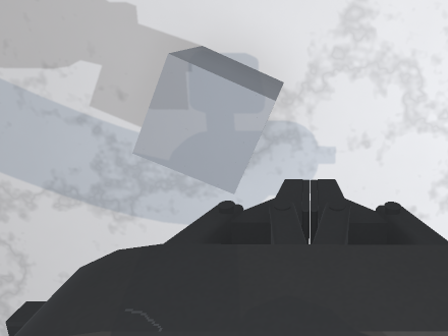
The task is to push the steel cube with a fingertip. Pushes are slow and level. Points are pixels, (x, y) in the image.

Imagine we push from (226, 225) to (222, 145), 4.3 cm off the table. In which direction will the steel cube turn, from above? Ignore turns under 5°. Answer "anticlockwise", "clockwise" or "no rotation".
anticlockwise
